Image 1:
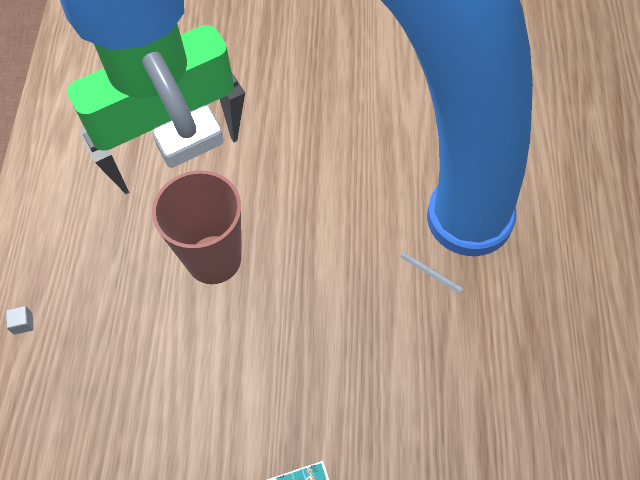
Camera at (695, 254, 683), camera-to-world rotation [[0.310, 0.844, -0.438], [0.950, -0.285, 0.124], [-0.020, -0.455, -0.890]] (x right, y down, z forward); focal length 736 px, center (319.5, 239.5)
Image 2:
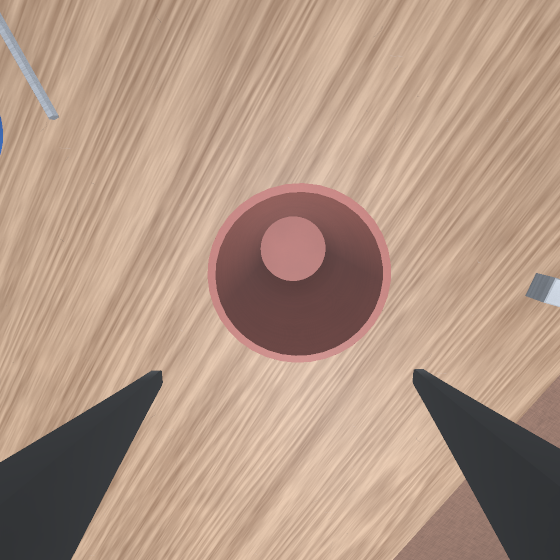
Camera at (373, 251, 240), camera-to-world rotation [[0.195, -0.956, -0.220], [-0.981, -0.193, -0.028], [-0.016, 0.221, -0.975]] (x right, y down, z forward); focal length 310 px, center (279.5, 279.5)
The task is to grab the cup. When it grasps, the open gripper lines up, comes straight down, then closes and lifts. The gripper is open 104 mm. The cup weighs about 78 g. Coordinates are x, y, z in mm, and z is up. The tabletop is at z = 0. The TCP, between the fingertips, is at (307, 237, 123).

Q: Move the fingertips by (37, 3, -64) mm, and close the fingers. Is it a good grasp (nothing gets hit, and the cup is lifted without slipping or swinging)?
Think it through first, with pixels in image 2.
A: Open fingertips: (206, 263) and (382, 261)
Their height above the table: 59 mm
Way in: clear.
The fingers overlap it by 47 mm from their tips.
Width at the pads: 79 mm
Once gripped, the pads press on it head-on.
Weight: about 78 g
Center of mass: (294, 259), 1 mm horizontally from the middle of where it's gripped
The pads can hold that.
Answer: Yes

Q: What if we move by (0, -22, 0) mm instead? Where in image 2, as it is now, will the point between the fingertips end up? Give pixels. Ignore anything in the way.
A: (338, 385)

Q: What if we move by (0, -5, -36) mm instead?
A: (295, 341)

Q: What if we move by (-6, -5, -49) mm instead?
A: (292, 341)

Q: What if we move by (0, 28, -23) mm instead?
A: (228, 340)
